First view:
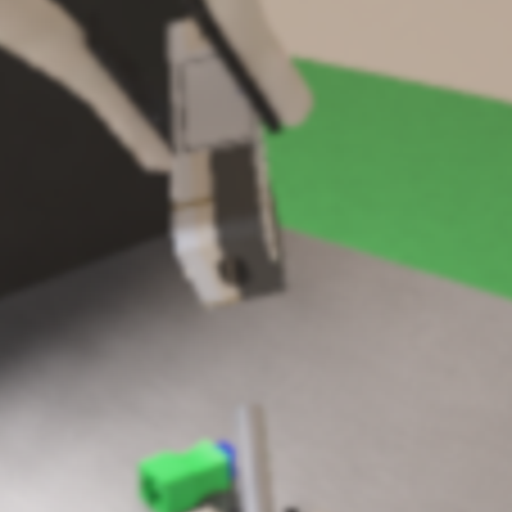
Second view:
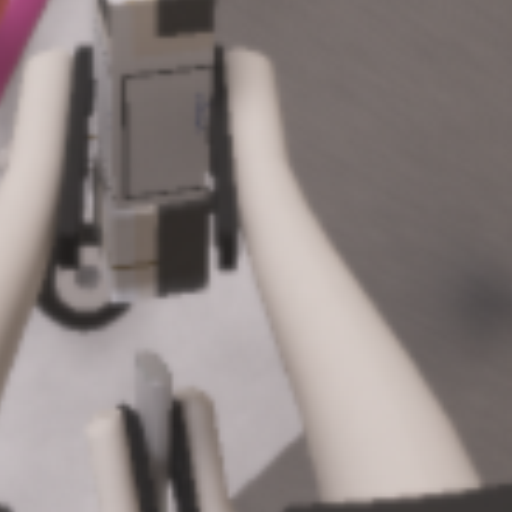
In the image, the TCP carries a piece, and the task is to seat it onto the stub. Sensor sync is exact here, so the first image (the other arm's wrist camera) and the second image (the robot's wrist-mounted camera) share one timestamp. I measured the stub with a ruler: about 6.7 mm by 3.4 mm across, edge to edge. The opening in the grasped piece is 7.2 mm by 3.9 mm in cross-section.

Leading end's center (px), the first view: (233, 272)
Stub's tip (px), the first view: (248, 413)
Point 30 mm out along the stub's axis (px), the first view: (228, 205)
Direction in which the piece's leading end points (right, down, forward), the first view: [0.09, 0.82, -0.56]
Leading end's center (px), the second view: (148, 255)
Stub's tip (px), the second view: (153, 365)
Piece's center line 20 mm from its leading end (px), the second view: (149, 129)
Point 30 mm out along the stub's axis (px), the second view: (154, 206)
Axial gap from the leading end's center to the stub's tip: 2.05 cm
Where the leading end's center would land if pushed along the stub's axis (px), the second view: (148, 357)
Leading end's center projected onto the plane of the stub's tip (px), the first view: (247, 419)

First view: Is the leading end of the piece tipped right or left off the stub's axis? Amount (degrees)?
0.0 degrees

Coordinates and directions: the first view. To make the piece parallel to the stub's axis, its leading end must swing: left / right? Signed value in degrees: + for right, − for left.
0.0

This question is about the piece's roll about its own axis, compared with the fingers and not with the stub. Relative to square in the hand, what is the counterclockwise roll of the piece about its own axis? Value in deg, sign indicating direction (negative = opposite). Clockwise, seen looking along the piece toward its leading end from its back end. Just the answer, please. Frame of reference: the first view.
11.5

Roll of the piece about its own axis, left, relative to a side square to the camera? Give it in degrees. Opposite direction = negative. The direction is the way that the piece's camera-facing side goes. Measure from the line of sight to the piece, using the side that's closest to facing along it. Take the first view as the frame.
10.2

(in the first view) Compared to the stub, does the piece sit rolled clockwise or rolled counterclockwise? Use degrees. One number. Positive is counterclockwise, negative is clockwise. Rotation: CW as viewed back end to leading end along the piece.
-15.4

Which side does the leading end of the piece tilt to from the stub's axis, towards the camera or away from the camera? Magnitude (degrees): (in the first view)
0.0 degrees

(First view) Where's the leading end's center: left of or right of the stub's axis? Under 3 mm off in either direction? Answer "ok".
ok

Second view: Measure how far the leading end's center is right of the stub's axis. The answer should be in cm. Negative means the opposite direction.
-0.06
